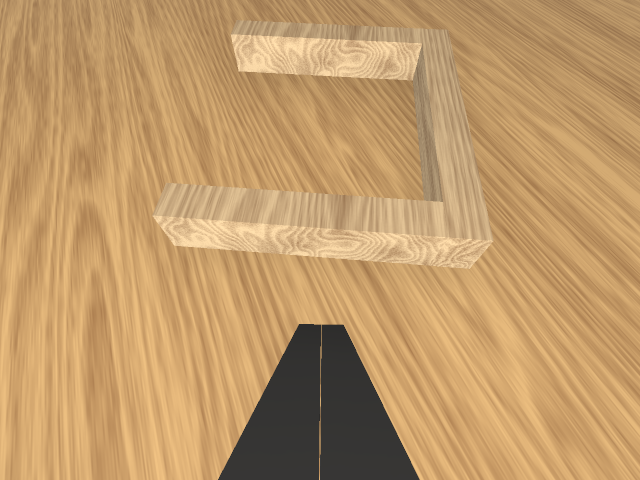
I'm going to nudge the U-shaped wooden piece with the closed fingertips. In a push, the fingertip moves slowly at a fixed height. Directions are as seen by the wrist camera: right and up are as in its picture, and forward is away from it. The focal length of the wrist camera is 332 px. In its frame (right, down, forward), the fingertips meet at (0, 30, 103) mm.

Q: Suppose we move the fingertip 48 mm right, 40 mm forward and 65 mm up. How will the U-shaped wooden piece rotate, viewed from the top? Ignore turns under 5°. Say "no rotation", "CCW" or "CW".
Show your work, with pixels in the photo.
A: The push goes from (321, 337) to (432, 159).
In the photo, it goes mostly up.
The center of mass is at (365, 123). Projected to the push's height, it's at (363, 133).
The push's line passes right of the center of mass.
Pushing up, right of the center of mass, turns it counterclockwise.
Answer: CCW
